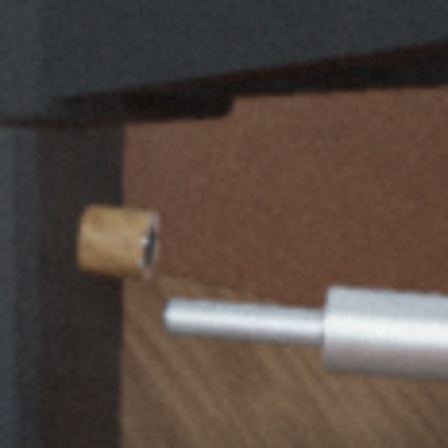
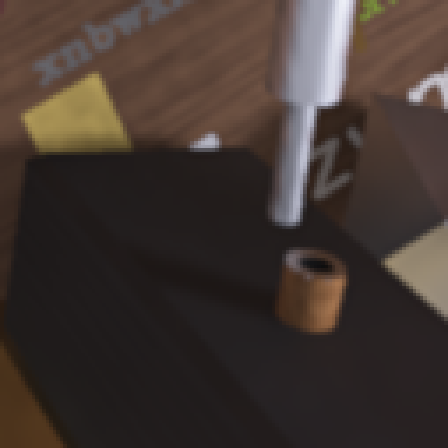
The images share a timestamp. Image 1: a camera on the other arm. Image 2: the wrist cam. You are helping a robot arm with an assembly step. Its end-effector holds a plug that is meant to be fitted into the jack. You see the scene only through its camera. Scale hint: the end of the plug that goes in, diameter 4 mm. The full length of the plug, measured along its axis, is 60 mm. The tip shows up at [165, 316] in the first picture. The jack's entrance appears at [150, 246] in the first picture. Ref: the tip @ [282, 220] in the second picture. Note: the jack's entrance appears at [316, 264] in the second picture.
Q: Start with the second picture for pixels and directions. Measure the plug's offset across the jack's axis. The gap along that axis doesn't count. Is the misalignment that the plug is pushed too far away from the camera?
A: Yes
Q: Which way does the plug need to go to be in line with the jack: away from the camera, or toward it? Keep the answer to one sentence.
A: It needs to go toward the camera.
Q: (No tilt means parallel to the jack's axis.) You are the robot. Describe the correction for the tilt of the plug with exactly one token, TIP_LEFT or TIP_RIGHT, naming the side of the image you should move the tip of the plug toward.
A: TIP_LEFT
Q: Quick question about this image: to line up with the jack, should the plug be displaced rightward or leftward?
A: It should be displaced rightward.
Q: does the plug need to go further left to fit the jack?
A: no
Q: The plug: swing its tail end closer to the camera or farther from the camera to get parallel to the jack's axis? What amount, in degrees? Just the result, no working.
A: 3° farther
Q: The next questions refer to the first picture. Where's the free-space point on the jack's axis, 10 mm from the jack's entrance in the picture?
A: [240, 257]
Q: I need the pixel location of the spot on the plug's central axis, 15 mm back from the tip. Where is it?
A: [300, 328]
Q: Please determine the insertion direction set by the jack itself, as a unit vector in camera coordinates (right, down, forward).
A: [-0.97, -0.11, 0.21]
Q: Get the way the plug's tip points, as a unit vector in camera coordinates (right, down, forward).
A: [-0.98, -0.08, 0.16]
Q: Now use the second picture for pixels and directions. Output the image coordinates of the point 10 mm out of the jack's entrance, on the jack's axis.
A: [331, 190]
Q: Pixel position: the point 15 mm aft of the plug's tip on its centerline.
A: [298, 113]
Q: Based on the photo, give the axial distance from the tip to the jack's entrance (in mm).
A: 1.8
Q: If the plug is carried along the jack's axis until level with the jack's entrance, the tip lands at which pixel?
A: [279, 233]
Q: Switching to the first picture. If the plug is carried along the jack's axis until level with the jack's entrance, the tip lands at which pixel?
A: [149, 314]
